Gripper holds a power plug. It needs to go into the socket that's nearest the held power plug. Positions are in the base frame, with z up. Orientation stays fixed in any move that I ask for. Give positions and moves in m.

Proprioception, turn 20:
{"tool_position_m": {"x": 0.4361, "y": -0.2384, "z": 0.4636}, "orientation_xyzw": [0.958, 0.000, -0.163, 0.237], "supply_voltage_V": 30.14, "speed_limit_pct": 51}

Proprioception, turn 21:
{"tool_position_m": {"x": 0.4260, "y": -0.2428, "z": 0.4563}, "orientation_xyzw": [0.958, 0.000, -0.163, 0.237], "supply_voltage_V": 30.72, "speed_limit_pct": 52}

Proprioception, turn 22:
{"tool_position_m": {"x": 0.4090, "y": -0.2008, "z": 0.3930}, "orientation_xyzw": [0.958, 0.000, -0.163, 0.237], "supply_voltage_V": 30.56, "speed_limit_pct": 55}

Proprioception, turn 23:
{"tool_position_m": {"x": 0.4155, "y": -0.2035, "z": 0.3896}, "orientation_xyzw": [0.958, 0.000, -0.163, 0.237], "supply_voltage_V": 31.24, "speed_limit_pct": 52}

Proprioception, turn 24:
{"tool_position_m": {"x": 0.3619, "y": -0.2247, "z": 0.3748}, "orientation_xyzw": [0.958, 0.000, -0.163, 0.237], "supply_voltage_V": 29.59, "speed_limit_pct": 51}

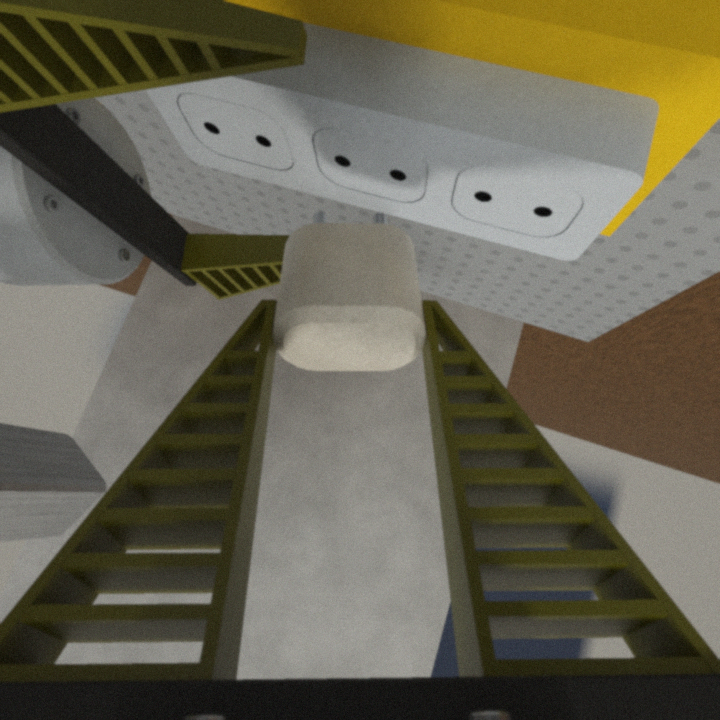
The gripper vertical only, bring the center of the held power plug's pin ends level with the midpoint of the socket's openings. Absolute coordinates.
{"x": 0.3619, "y": -0.2247, "z": 0.3564}

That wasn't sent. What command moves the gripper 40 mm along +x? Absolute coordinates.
{"x": 0.4019, "y": -0.2247, "z": 0.3748}
